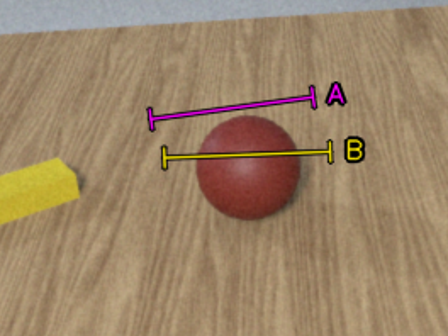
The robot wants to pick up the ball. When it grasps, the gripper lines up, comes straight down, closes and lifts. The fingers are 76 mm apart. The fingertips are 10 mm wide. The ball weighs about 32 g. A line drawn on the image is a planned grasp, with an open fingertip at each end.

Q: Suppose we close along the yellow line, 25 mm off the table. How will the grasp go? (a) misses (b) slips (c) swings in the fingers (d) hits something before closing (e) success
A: e
